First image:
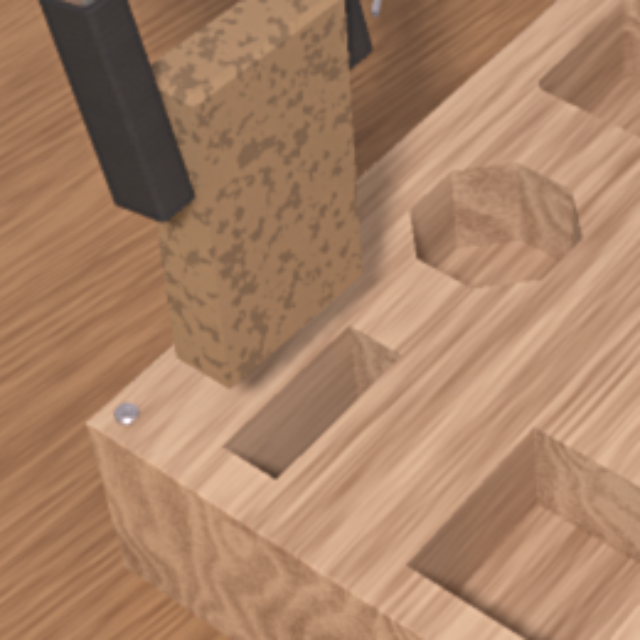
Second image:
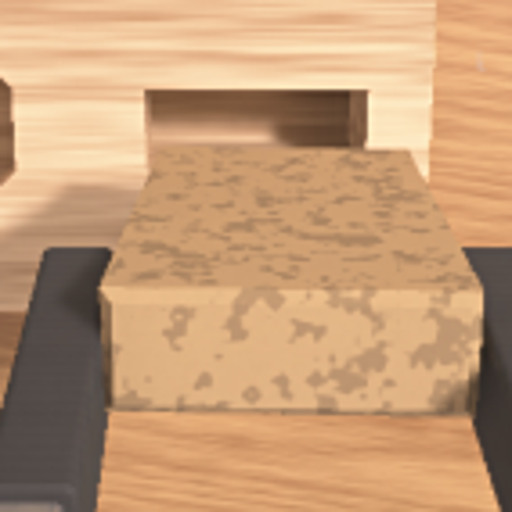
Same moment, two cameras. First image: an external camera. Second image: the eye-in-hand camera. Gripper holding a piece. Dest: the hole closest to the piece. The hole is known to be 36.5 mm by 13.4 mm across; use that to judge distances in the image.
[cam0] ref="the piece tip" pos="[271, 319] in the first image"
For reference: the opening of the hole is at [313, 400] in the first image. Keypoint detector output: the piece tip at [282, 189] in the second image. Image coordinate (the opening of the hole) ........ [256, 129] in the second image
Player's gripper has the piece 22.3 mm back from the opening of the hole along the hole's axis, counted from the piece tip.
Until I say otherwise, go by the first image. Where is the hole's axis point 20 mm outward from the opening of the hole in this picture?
[303, 329]
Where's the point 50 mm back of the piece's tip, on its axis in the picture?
[249, 107]
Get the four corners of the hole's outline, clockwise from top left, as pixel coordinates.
[221, 446], [348, 325], [402, 355], [276, 480]
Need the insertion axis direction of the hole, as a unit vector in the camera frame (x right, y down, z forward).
[0.03, 0.72, 0.69]
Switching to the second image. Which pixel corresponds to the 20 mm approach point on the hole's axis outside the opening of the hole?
[263, 154]
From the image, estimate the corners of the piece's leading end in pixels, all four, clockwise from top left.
[169, 153], [398, 155], [395, 224], [169, 221]
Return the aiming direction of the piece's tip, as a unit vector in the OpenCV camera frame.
[0.04, -0.28, 0.96]
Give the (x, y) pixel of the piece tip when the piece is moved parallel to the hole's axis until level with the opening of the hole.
[273, 157]
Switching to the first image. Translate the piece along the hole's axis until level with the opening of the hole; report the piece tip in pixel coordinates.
[284, 398]
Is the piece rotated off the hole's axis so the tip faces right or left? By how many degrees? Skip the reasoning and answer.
Left, 2°
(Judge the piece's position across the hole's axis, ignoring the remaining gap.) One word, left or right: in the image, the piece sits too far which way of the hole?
left
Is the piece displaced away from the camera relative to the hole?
Yes
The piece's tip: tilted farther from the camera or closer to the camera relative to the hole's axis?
Closer
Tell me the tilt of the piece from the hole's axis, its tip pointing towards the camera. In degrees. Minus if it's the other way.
3
